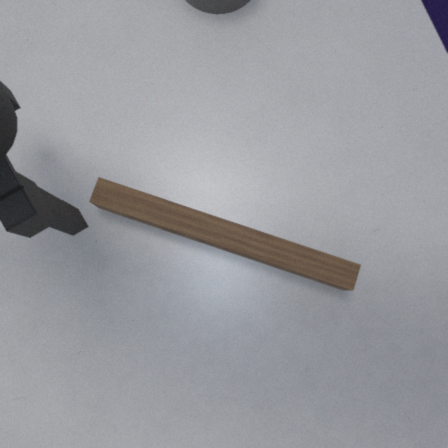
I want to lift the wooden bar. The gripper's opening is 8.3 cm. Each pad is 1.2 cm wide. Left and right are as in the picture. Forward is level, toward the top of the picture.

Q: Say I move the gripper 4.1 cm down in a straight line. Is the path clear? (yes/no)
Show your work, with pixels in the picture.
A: Path of the gripper's tip: [41, 162] to [61, 176]
Height above the table: 8.0 cm to 3.9 cm
Nothing is in the way.
Answer: yes
